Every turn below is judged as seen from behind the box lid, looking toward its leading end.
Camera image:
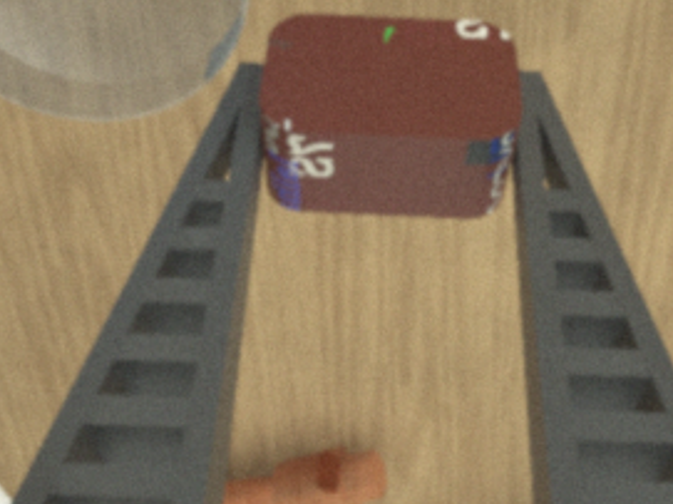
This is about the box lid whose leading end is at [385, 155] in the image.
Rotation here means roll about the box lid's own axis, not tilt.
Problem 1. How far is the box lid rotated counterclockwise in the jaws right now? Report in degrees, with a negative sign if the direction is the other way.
0
